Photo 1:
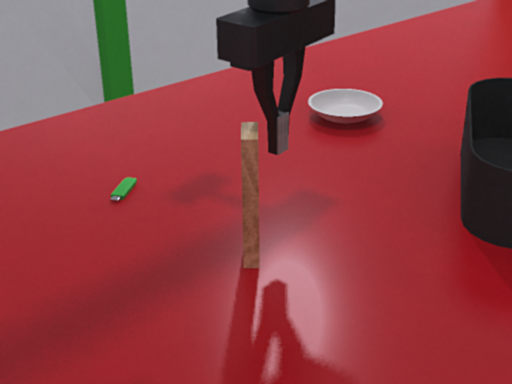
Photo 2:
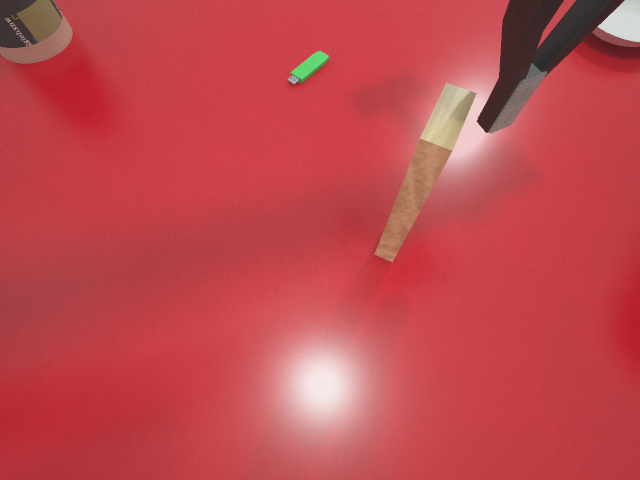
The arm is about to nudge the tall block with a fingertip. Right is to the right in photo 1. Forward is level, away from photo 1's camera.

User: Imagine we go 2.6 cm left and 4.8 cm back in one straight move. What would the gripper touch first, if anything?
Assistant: The tall block
